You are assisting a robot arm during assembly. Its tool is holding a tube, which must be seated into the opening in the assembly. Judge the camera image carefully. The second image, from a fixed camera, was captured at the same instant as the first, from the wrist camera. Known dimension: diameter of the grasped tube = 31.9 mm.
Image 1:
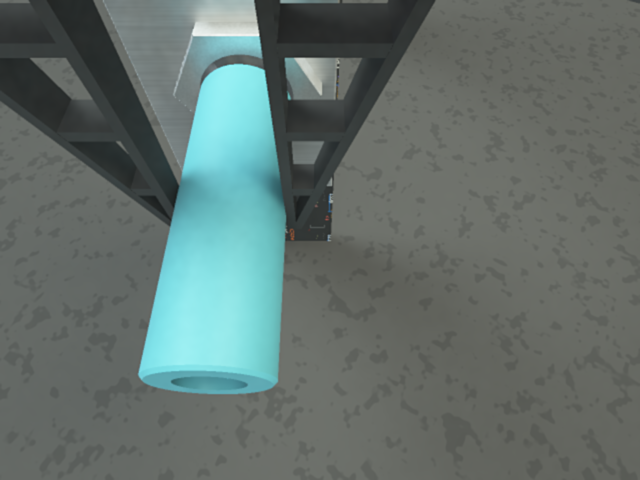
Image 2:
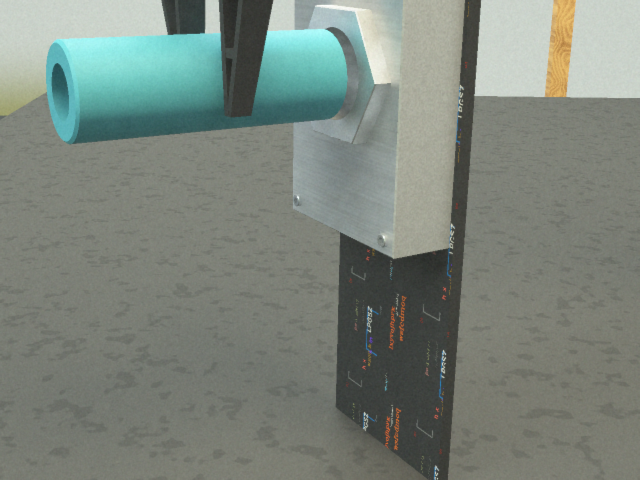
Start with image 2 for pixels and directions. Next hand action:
It's lined up and straight, so guide it straight in.
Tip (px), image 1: (246, 103)
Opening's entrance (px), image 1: (247, 95)
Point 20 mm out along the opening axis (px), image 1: (242, 137)
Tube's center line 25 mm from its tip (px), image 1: (239, 158)
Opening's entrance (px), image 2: (333, 74)
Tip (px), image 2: (322, 74)
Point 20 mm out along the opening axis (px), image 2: (284, 77)
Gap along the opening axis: 4 mm
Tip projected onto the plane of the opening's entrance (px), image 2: (333, 74)
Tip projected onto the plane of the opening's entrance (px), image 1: (247, 95)
